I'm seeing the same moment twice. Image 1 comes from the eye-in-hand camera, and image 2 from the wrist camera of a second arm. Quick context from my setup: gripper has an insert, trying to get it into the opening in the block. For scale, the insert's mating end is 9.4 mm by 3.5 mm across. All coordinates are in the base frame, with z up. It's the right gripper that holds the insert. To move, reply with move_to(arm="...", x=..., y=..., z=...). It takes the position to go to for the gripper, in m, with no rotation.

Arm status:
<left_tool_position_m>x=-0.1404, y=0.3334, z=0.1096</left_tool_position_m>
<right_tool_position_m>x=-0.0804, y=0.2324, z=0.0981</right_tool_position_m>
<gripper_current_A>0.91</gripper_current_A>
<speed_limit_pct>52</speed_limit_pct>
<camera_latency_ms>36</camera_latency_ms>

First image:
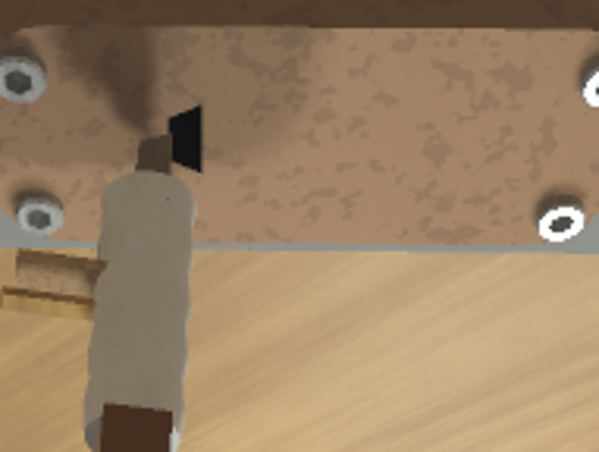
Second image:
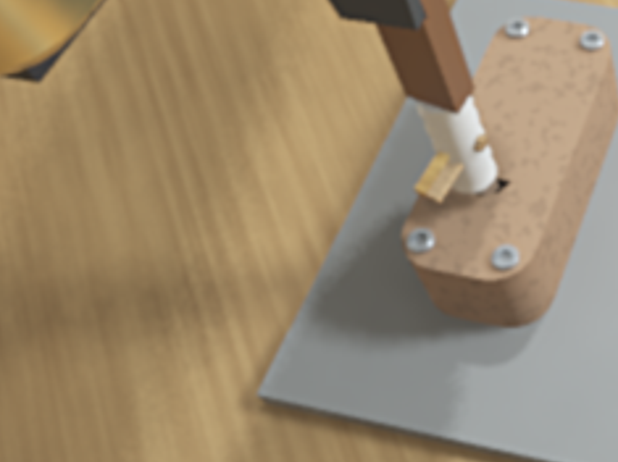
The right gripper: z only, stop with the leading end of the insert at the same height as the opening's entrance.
move_to(arm="right", x=-0.0804, y=0.2324, z=0.0943)
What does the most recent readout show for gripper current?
0.91 A
